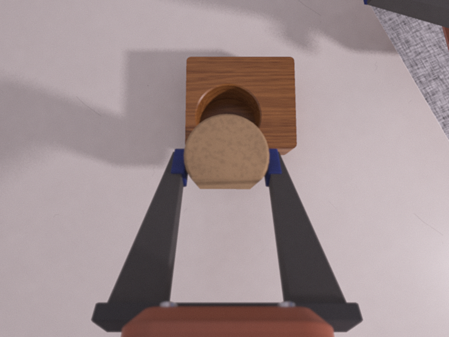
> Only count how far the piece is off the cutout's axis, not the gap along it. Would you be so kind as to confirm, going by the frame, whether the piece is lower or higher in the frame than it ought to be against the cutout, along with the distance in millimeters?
Lower, 41 mm
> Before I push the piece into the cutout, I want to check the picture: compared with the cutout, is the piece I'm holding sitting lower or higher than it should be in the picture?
lower
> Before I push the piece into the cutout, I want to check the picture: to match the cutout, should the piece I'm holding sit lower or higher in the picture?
higher
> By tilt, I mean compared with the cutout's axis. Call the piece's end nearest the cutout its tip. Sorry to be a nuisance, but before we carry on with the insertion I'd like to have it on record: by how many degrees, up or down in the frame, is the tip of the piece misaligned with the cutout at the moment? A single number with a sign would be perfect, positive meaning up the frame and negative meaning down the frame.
-3°
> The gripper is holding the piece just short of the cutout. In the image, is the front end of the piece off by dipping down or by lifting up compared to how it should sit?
down
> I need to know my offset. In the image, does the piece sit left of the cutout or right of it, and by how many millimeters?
Left of it, 2 mm
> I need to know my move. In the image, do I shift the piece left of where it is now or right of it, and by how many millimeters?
Right of it, 2 mm
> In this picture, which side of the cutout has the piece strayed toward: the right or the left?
It has strayed toward the left.
